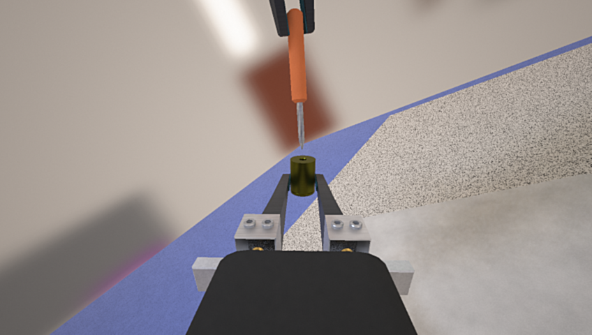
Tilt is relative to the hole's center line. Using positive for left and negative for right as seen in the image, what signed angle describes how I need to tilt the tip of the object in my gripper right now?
4°
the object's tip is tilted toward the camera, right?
yes
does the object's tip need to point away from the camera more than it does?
yes
